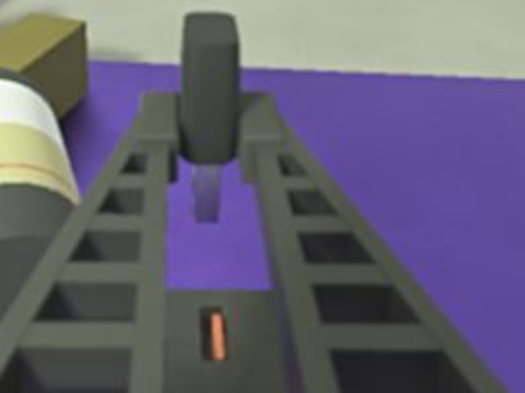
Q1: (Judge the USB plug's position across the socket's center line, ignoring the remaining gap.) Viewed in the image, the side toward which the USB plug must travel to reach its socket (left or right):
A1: Right
